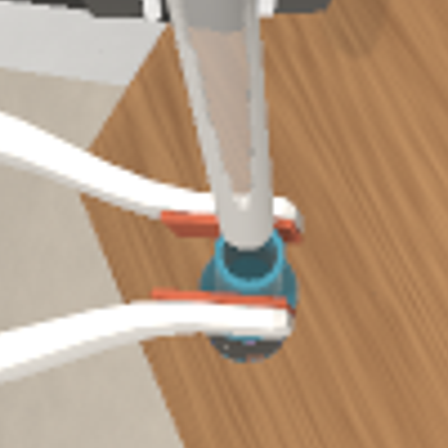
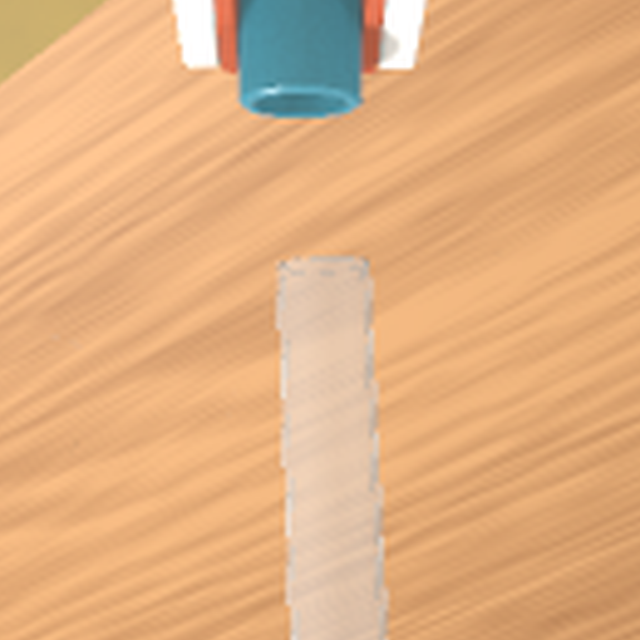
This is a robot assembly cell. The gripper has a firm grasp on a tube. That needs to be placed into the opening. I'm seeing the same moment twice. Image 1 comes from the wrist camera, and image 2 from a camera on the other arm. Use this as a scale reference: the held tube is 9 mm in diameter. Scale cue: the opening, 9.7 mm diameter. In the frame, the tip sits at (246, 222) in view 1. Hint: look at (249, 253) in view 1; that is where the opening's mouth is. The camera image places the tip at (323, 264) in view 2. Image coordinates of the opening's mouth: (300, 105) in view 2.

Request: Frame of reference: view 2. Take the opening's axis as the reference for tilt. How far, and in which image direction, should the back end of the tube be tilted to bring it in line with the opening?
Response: 2° to the left
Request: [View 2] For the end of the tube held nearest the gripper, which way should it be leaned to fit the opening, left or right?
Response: left
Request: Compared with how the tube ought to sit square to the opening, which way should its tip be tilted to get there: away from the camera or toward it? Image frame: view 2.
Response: Toward it
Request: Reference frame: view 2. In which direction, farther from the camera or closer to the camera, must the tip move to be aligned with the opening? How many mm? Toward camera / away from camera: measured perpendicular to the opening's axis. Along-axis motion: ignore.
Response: farther, 0.8 mm
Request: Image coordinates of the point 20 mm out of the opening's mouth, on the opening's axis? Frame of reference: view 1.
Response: (250, 231)
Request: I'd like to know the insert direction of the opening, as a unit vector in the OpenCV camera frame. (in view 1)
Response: [0.00, 0.20, 0.98]
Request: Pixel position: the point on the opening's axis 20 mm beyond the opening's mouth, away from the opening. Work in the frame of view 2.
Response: (300, 305)
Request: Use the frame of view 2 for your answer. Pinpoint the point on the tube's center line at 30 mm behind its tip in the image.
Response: (336, 580)
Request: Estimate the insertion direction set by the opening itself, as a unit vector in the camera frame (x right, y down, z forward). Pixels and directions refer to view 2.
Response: [0.00, -0.99, 0.15]
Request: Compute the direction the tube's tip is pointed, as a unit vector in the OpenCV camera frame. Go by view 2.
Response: [-0.04, -0.98, 0.20]
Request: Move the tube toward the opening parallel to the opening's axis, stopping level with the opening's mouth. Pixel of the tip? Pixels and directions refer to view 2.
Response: (322, 103)
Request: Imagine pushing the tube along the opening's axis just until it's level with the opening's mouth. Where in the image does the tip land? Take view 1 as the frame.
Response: (246, 241)
